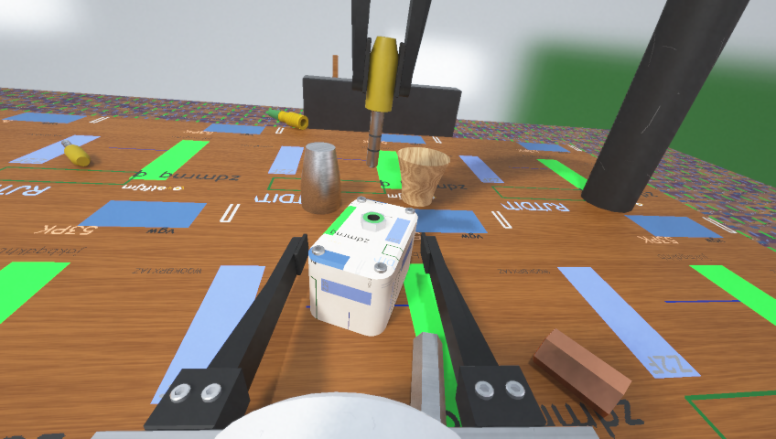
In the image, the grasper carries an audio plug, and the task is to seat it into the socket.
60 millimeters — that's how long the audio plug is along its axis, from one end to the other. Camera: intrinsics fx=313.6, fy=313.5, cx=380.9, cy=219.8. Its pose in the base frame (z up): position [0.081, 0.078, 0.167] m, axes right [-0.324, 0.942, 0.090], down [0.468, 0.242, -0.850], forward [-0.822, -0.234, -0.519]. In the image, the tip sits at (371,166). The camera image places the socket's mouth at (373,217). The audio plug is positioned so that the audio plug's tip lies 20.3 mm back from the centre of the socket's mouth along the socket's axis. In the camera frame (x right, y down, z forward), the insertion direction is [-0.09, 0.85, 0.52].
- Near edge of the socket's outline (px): (373,220)
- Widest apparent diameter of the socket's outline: 13 px
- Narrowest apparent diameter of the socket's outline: 7 px
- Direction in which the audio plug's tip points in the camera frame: [-0.12, 0.84, 0.53]
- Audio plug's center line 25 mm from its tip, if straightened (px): (375,118)
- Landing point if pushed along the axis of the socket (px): (368,199)
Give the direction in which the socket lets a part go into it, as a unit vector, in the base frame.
[0.00, 0.00, -1.00]
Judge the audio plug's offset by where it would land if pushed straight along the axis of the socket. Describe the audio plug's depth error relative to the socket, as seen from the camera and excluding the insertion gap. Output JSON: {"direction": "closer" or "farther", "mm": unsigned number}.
{"direction": "farther", "mm": 19}
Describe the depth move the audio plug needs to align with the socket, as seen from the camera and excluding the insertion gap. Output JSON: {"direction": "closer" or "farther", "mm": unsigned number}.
{"direction": "closer", "mm": 19}
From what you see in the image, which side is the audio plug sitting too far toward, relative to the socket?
The left
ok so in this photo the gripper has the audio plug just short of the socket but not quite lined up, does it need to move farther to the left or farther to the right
farther to the right
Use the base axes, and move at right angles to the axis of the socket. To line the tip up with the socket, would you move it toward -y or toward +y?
+y
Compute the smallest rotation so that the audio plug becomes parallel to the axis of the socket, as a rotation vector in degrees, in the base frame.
[2, 0, 0]
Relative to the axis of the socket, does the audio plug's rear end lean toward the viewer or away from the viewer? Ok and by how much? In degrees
0.9 degrees toward
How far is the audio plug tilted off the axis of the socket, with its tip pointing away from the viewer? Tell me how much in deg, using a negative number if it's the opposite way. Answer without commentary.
0.9
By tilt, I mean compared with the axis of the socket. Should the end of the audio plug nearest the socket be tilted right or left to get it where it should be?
right
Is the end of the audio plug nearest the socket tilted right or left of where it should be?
left
